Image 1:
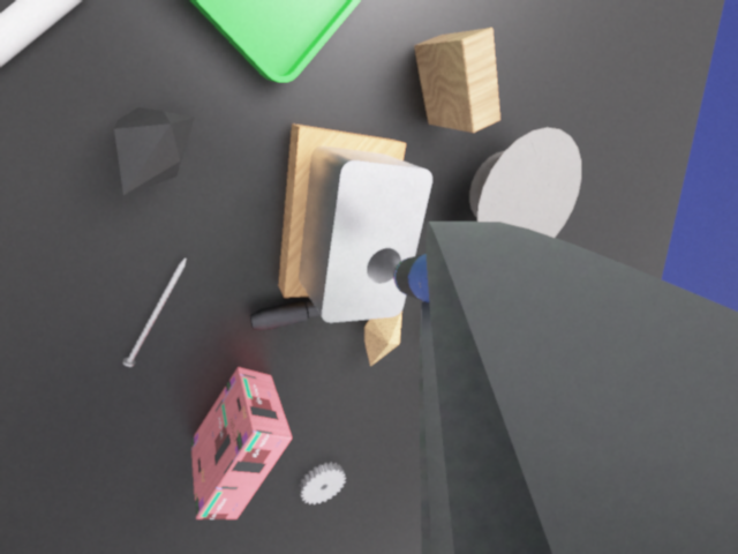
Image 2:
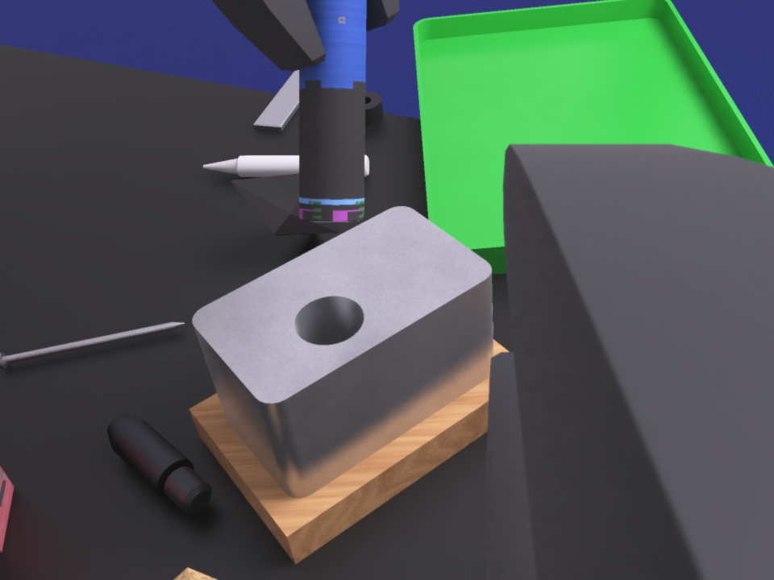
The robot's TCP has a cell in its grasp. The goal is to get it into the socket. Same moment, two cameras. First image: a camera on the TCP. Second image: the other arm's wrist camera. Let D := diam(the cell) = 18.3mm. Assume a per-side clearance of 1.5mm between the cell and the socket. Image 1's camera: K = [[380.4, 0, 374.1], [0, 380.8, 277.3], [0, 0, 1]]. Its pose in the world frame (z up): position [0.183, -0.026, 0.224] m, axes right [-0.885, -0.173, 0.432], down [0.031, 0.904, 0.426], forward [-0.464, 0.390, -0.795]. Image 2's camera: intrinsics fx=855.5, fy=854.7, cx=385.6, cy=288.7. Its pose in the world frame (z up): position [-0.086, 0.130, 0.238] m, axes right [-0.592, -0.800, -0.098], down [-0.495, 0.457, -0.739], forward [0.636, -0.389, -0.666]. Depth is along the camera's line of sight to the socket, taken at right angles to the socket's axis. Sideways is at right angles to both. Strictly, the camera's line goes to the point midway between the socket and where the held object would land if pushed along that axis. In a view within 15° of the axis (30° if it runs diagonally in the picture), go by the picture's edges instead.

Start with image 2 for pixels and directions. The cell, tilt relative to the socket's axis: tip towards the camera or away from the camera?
towards
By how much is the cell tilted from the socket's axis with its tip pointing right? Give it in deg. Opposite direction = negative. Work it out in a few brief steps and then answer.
Tip at (331, 219)
50 mm back along its center line: (332, 36)
If it were straight, that would be at (303, 57)
The difference has a component of 36.0 px right
At about 3.87 px/mm, that's 36.0 / 3.87 = 9.3 mm
Its rear end leans asin(9.3 / 50) = 11° that way, so its tip points left
So: -11
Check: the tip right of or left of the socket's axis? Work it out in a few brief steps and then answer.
Tip at (331, 219), socket at (329, 319)
Gap along the axis ≈ 31.7 mm
Pushed straight in, it lands at (346, 301)
Its miss has a component of 20.3 px right
Scale that way ≈ 3.29 px/mm
Offset = 20.3 / 3.29 = 6.2 mm
So: right
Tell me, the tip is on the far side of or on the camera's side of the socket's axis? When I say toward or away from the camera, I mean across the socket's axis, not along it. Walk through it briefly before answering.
Image 2: tip at (331, 219), socket at (329, 319)
Image 1: tip at (412, 276), socket at (384, 266)
Let g be the gap along the axis, d the offset away from image 2's camera, and s the offset to the right in image 2
s ≈ 6.2 mm
In image 2 it looks 27.7 mm out along the axis: 0.73 g + 0.68 d - 0.01 s = 27.7
In image 1 it looks 13.0 mm out along the axis: 0.6 g - 0.79 d - 0.13 s = 13.0
Solving: g = 31.8 mm, d = 6.7 mm
So: far side
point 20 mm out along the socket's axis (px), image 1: (402, 282)
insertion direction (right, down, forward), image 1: [-0.43, -0.43, 0.80]
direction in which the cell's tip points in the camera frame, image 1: [-0.11, -0.01, 0.99]
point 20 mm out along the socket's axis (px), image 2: (319, 269)
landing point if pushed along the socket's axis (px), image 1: (381, 251)
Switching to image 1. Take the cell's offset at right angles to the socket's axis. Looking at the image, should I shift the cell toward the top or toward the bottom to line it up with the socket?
Shift it toward the bottom of the image.
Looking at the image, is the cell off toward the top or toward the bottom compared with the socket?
It's off toward the top of the image.
